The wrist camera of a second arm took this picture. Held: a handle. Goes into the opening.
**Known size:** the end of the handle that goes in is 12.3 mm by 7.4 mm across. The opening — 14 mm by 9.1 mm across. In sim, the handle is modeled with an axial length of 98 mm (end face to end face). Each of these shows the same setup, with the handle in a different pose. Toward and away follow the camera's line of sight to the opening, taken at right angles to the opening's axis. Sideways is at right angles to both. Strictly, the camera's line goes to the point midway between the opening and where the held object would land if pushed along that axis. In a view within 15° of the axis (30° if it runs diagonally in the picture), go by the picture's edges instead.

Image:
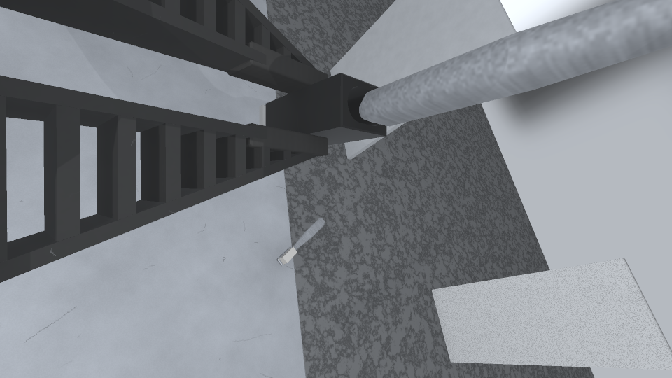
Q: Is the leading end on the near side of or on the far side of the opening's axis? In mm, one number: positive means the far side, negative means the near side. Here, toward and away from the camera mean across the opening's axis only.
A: 0.0
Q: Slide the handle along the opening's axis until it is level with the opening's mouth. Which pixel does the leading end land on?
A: (367, 113)

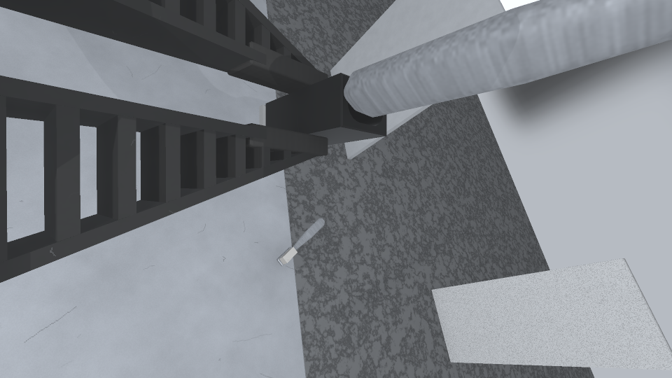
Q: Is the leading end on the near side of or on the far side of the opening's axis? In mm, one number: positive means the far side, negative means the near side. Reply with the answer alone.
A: -4.3
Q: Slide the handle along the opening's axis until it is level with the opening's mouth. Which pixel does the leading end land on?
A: (353, 98)

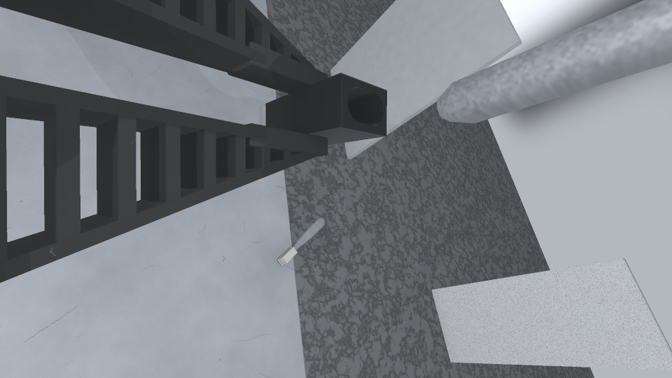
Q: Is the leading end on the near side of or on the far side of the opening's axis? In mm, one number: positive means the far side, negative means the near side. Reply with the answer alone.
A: 0.1
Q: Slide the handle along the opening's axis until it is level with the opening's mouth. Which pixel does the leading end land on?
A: (370, 125)
